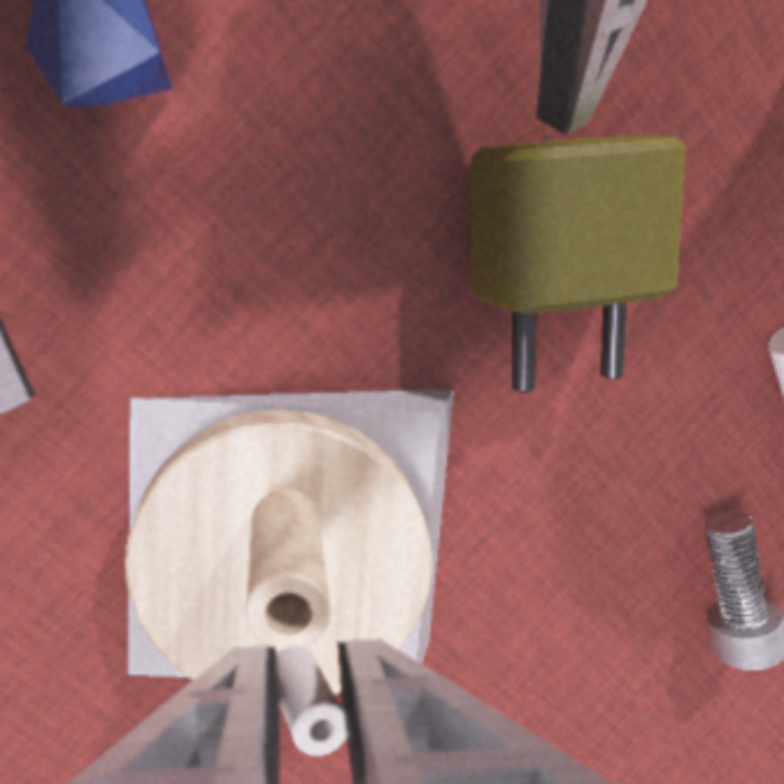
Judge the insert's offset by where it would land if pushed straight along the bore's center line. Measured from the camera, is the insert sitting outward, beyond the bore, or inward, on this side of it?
Outward

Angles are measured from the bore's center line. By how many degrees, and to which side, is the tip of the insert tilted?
12° to the left
